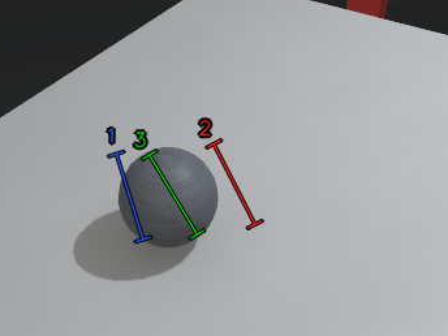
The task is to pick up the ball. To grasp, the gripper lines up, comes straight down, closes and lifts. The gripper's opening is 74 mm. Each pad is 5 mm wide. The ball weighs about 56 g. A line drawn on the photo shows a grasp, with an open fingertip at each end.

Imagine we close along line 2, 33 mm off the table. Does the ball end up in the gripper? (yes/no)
no
